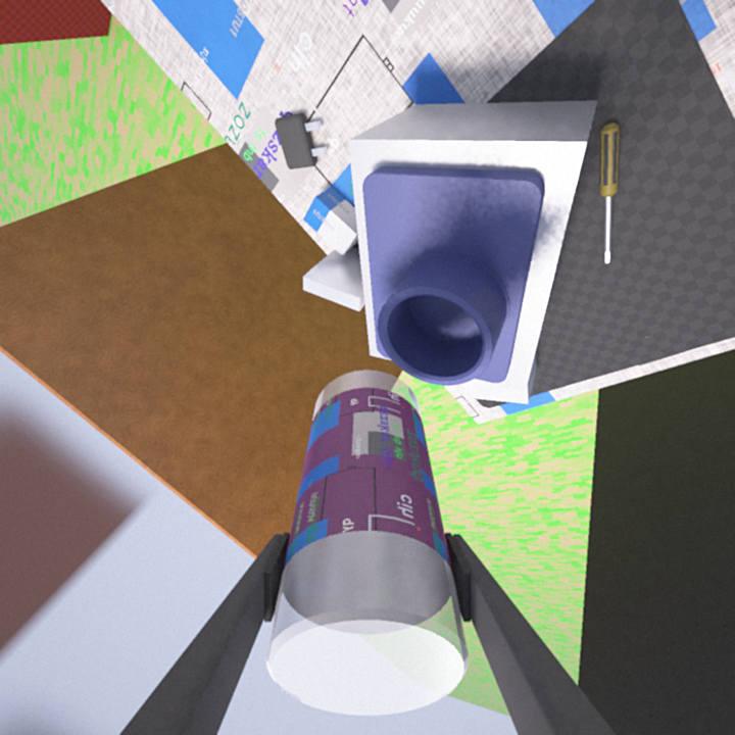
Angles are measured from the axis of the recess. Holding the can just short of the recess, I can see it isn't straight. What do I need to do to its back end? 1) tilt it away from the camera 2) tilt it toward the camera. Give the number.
1

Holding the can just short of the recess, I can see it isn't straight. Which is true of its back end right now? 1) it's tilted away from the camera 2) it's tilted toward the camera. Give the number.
2

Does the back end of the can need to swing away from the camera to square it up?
Yes

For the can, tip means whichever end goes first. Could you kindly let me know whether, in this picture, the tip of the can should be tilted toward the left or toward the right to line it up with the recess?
The tip should be tilted toward the right.

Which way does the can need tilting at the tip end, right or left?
Right

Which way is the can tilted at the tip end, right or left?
Left

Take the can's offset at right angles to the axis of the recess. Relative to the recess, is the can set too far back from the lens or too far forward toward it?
Too far back from the lens, 25.1 mm.

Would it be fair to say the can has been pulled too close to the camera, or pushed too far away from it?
pushed

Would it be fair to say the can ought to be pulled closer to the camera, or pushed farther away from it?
pulled

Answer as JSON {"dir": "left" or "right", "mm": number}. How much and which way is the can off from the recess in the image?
{"dir": "left", "mm": 11.1}

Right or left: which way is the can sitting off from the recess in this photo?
left

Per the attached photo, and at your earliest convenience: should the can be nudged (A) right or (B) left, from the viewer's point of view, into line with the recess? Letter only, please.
A
